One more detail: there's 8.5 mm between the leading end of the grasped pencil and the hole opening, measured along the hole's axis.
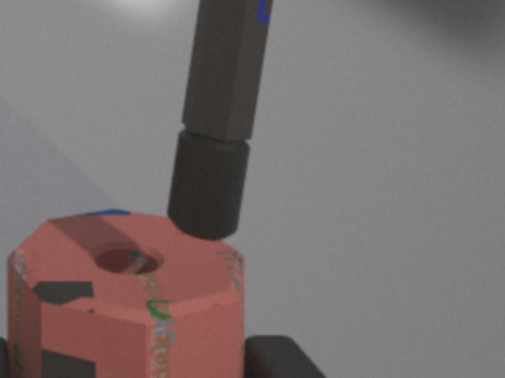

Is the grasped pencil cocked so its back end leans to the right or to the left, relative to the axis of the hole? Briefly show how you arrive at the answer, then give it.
Leading end at x=200, y=228
20 mm back along its center line: x=228, y=46
If it were straight, that would be at x=201, y=44
The difference has a component of 26.4 px to the right
At about 9.73 px/mm, that's 26.4 / 9.73 = 2.7 mm
Its back end leans asin(2.7 / 20) = 8° that way, so its leading end points to the left
Final answer: Right
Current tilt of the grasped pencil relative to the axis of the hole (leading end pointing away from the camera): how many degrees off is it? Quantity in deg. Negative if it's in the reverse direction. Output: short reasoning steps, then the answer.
If it were straight, the grasped pencil would be seen about 68° from end-on
It's seen about 68° from end-on
Its back end leans 68 - 68 = 0°
Final answer: 0
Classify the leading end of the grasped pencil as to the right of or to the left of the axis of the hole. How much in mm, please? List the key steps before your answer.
Leading end at x=200, y=228, hole at x=126, y=257
Gap along the axis ≈ 8.5 mm
Pushed straight in, it lands at x=199, y=306
Its miss has a component of 73.2 px to the right
Scale that way ≈ 8.66 px/mm
Offset = 73.2 / 8.66 = 8.5 mm
Final answer: Right, 8.5 mm
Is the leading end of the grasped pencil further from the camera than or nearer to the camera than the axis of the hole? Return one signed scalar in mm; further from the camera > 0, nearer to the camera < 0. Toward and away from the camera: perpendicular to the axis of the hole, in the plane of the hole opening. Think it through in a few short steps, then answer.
Leading end at x=200, y=228, hole at x=126, y=257
Gap along the axis ≈ 8.5 mm
Pushed straight in, it lands at x=199, y=306
Its miss has a component of 42.1 px nearer to the camera
Scale that way ≈ 4.08 px/mm
Offset = 42.1 / 4.08 = 10.3 mm
Final answer: -10.3
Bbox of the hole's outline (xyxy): [95, 243, 158, 271]
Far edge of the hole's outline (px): x=128, y=243
